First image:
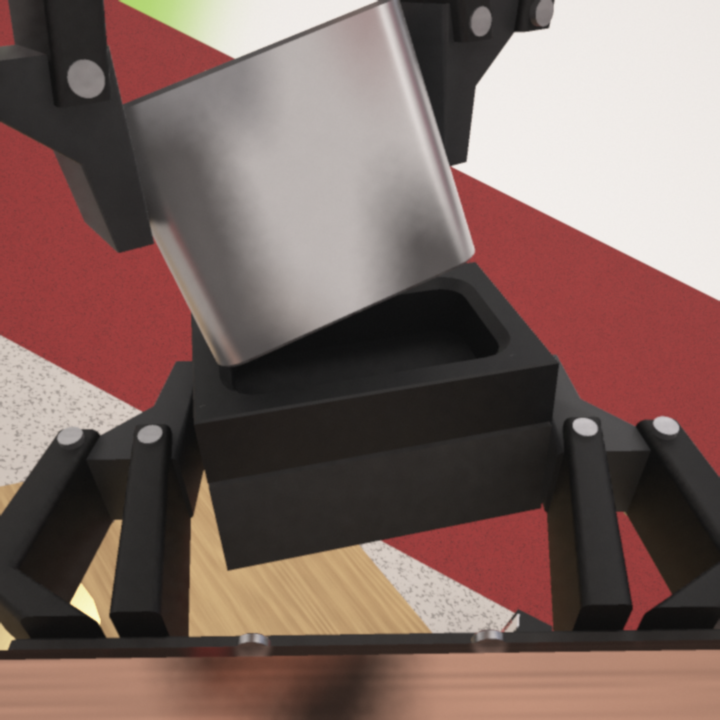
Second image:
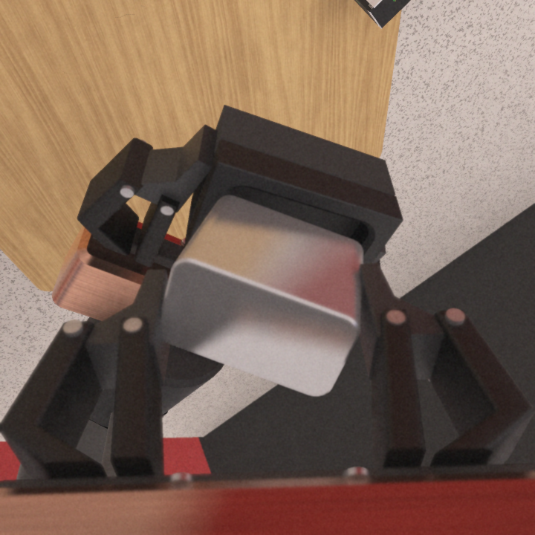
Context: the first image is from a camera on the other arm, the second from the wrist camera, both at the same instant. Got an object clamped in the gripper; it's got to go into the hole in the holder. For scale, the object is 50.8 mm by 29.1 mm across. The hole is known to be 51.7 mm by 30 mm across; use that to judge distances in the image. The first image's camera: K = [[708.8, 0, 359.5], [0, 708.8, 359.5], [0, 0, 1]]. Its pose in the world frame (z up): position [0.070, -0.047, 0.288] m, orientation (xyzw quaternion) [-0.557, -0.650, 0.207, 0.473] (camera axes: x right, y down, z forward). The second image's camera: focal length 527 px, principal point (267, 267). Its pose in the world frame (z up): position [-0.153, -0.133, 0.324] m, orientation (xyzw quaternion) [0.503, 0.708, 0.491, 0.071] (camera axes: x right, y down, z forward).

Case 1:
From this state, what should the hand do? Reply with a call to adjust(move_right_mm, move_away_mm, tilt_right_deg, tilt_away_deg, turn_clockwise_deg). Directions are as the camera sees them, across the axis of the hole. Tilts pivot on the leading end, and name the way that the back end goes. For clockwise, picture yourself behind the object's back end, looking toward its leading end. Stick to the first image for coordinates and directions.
adjust(3.6, 0.3, 17, -8, 5)
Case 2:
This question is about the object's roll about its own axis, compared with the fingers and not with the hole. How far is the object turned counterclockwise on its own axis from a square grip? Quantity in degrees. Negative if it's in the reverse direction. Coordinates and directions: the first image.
-18.7
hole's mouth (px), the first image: (357, 328)
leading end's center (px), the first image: (336, 293)
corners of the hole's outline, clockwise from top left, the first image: (223, 312), (457, 278), (508, 347), (232, 392)
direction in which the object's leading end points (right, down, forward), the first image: [0.34, 0.84, 0.42]
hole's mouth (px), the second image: (289, 240)
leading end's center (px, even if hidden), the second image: (280, 254)
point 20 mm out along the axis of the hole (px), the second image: (291, 282)
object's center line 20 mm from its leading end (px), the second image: (270, 284)
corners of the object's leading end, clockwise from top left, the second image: (221, 192), (365, 245), (334, 310), (201, 262)
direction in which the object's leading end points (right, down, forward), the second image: [0.18, -0.48, 0.86]
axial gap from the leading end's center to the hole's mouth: 8.4 mm
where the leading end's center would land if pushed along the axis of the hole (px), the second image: (279, 237)
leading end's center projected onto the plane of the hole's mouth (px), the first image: (339, 330)
